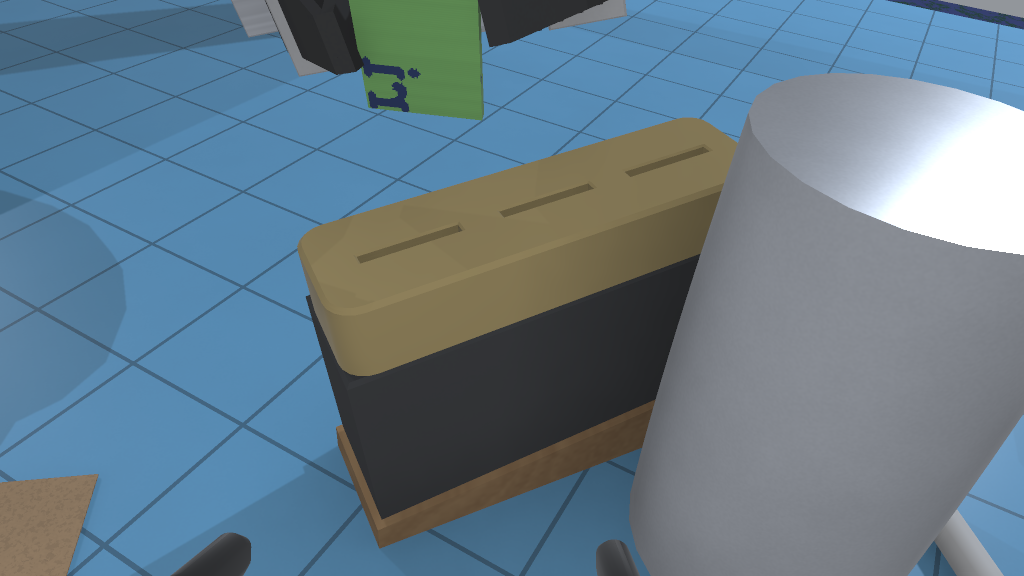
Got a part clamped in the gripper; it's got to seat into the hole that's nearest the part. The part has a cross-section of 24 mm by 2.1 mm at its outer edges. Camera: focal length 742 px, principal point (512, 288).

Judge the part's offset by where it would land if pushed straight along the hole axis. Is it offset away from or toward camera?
Away

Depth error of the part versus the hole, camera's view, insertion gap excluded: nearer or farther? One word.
farther

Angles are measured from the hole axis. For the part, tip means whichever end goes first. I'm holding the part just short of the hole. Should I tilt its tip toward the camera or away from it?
Toward the camera.

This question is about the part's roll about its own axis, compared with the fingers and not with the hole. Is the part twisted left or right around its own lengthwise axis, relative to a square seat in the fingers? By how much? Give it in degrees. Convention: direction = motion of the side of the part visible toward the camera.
8° left

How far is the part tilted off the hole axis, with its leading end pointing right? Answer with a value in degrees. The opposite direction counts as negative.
0

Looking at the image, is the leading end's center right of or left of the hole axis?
right

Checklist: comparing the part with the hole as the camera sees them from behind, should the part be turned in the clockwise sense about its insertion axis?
No

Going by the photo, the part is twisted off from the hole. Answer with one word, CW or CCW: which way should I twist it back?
CCW

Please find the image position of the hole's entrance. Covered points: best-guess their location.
(410, 241)

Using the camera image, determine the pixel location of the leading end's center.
(426, 111)

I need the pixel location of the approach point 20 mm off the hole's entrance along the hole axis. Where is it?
(398, 166)

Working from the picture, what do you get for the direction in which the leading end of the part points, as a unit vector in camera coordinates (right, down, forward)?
[0.00, 0.62, 0.78]

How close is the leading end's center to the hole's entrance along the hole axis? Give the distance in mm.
29 mm

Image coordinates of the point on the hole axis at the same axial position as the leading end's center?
(392, 126)

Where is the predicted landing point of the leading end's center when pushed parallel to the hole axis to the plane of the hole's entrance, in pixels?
(439, 226)
